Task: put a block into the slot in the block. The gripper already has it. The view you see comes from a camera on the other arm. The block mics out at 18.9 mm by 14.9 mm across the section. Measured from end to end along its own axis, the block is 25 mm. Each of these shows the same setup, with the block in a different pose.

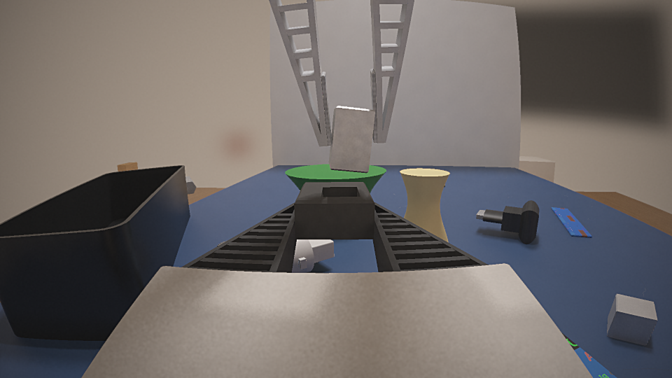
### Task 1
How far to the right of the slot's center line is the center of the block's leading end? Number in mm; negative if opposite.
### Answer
3

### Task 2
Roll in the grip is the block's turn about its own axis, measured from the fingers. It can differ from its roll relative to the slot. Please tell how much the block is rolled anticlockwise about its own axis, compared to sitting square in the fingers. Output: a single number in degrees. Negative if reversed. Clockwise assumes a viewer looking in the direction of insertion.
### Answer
6

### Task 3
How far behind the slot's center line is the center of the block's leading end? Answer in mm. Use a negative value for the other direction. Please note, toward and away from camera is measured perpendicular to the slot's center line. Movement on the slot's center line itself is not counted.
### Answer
-4

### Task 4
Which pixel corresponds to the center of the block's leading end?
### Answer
[347, 168]

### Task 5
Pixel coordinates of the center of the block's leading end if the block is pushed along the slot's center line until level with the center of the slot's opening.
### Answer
[347, 193]

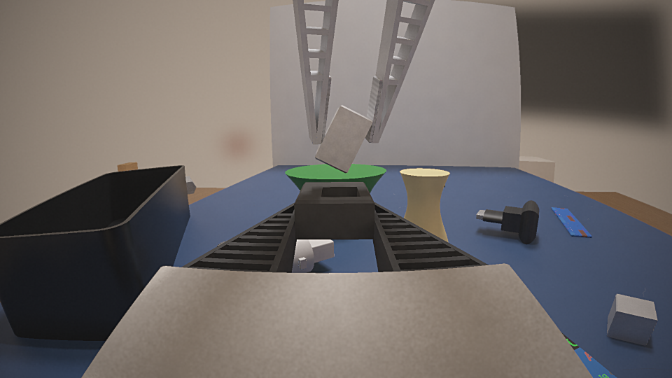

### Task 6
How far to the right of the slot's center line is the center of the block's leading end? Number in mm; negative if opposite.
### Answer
-4

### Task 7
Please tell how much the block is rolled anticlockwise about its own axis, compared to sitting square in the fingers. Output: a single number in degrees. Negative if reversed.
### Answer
-17

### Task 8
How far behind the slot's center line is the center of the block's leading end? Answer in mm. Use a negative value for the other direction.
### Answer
5

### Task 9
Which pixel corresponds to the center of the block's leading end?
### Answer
[329, 163]

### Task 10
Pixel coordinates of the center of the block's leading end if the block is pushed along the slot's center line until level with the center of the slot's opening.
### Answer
[330, 189]

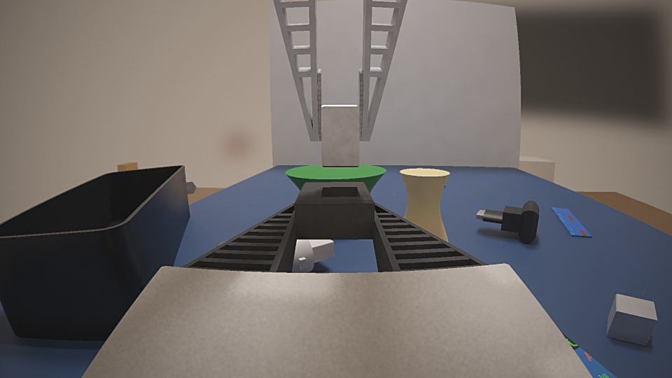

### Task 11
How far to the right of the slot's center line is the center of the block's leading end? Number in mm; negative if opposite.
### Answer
0

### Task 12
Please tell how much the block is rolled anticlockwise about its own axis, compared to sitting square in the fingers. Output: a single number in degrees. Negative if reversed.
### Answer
0

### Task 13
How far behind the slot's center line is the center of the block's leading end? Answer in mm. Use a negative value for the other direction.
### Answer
0

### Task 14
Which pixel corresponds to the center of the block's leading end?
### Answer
[340, 164]

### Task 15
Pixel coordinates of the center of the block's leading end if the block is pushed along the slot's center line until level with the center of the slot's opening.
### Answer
[340, 191]

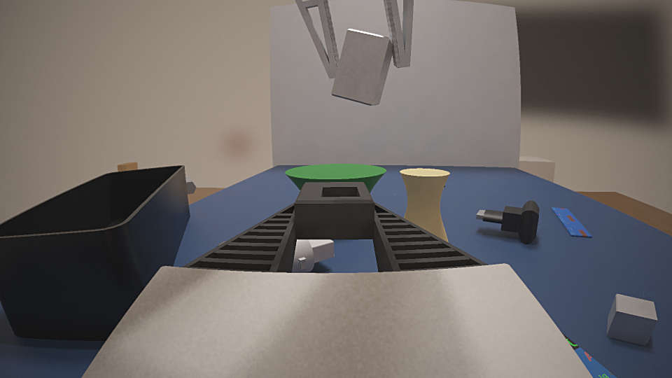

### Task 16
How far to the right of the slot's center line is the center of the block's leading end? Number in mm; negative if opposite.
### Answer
7

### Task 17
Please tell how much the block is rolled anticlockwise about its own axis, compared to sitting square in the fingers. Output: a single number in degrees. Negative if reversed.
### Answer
-13

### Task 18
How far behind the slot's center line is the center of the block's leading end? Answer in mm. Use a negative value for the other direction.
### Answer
-14

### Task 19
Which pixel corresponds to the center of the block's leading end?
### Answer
[356, 100]

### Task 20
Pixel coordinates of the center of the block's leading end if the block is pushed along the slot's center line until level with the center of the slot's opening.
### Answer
[356, 199]

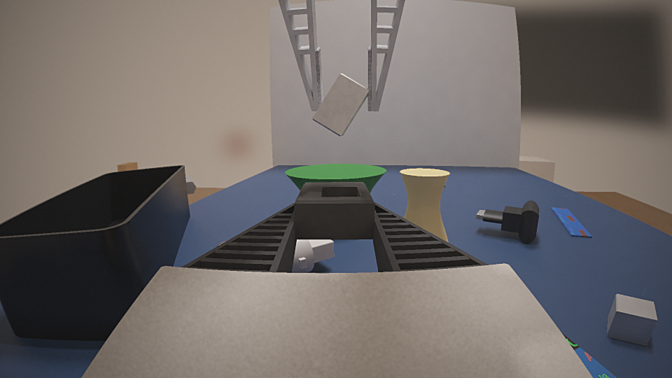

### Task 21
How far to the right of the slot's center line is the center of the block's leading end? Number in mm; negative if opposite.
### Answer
-5

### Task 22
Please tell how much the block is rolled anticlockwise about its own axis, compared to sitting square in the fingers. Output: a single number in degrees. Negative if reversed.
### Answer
1

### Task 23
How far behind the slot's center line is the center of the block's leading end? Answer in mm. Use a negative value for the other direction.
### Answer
16

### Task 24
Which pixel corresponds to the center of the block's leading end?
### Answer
[328, 128]

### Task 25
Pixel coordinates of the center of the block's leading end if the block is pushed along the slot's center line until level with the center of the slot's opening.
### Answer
[328, 184]

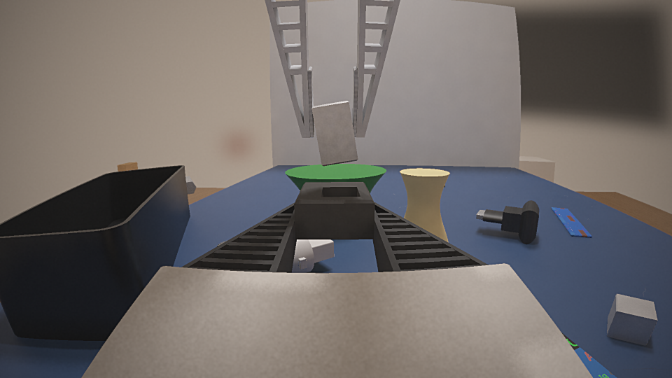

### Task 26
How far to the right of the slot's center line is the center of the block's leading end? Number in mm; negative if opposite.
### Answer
0

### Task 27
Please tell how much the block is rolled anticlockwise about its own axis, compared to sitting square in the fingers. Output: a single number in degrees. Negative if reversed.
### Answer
0

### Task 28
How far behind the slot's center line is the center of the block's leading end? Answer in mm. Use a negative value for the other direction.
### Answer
3

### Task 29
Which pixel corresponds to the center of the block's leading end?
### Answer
[339, 159]

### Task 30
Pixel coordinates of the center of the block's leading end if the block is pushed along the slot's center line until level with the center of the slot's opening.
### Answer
[339, 190]

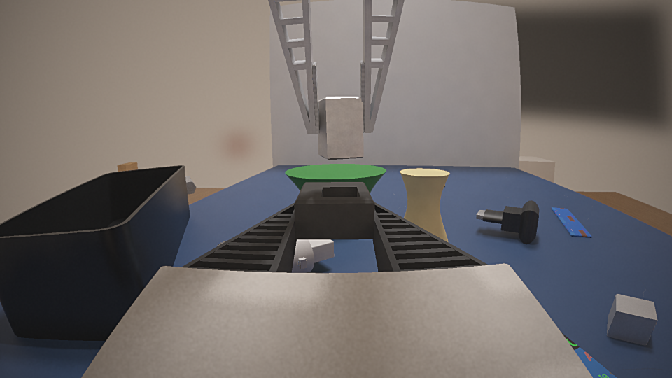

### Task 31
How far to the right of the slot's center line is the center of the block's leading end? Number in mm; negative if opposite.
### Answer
0

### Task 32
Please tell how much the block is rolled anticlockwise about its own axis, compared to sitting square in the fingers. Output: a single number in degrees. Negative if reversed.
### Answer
14

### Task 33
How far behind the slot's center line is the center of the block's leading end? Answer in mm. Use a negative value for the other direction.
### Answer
0

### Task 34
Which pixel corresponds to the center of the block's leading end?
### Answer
[340, 156]

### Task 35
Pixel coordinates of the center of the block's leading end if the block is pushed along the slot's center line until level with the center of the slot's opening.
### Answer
[340, 191]

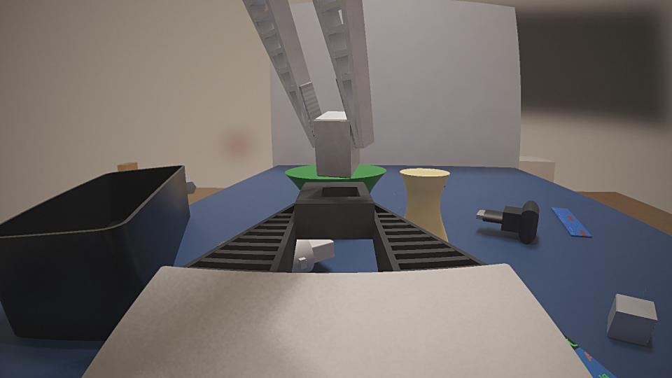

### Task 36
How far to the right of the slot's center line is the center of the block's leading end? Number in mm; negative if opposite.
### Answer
0

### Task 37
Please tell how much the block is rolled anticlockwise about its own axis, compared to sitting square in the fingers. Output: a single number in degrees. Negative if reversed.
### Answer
28

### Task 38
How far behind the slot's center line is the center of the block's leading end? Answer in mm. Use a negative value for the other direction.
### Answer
5

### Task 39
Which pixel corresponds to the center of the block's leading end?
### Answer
[339, 169]

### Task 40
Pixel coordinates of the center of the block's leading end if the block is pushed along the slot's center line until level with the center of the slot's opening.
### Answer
[339, 189]
